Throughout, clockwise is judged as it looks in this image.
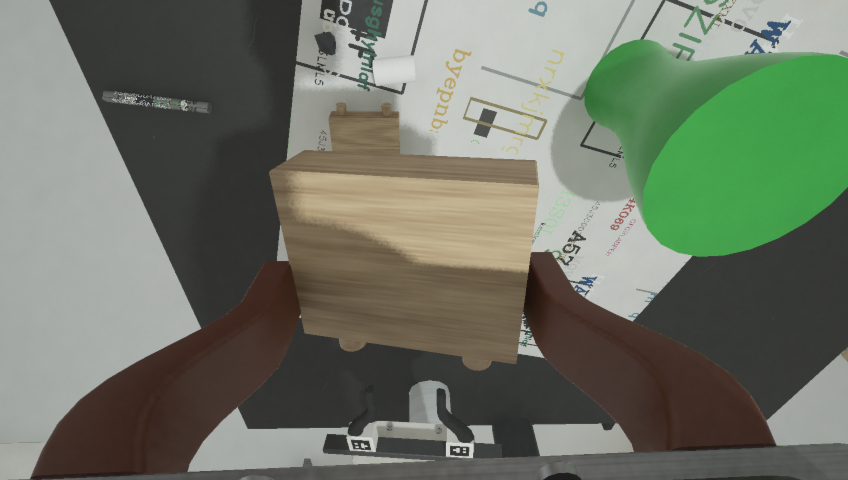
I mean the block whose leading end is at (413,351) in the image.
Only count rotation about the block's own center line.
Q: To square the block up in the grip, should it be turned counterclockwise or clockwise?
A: Counterclockwise
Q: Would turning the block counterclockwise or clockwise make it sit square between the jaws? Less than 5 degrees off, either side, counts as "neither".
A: Counterclockwise
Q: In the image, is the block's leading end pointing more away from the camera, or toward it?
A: Away
